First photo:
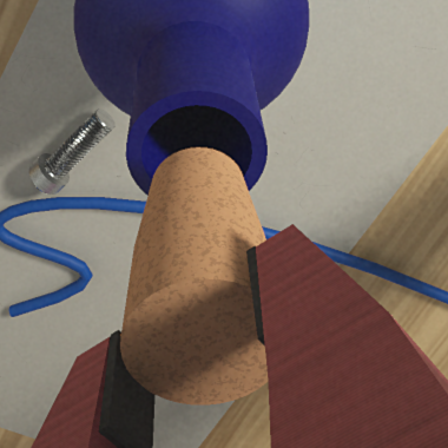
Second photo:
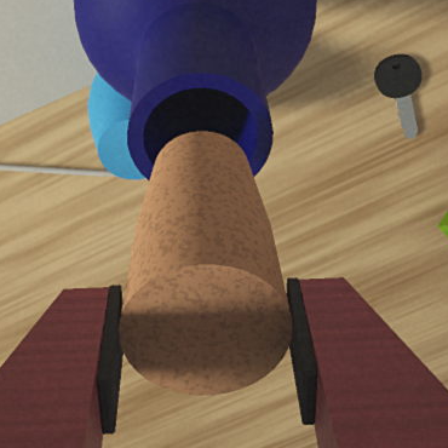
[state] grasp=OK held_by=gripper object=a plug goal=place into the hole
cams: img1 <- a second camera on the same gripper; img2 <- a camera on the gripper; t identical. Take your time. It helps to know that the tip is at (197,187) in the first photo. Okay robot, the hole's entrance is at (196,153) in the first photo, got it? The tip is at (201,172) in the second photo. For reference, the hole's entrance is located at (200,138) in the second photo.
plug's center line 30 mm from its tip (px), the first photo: (203,317)
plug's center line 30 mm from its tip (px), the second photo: (205,305)
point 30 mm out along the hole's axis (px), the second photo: (204,248)
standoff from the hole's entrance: 11 mm
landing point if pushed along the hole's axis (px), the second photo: (200,138)
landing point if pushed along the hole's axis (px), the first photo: (196,153)
